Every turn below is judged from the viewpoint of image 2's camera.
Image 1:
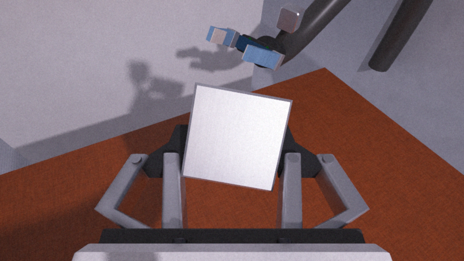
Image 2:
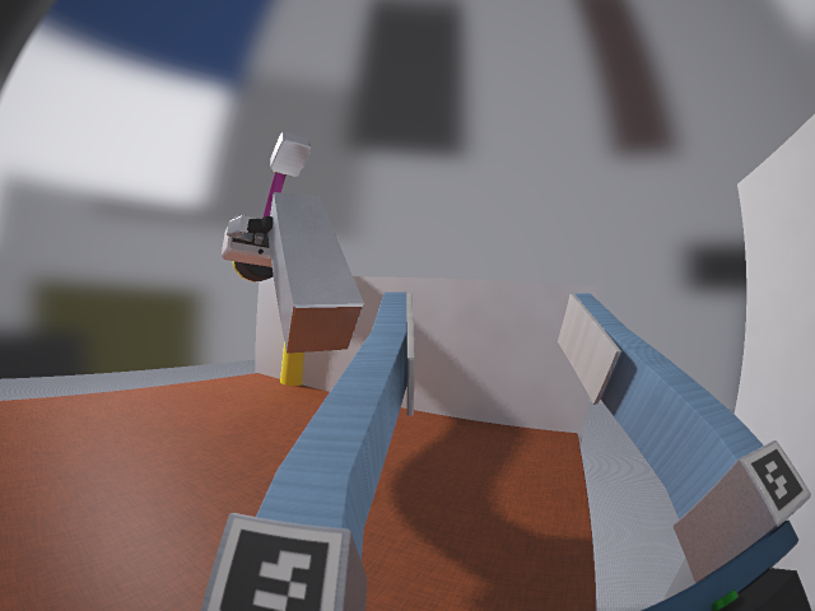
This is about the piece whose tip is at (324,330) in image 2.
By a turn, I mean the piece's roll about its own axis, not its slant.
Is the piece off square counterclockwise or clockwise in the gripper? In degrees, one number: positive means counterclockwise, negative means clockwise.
10
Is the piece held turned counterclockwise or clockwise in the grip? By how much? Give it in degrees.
counterclockwise, 10°
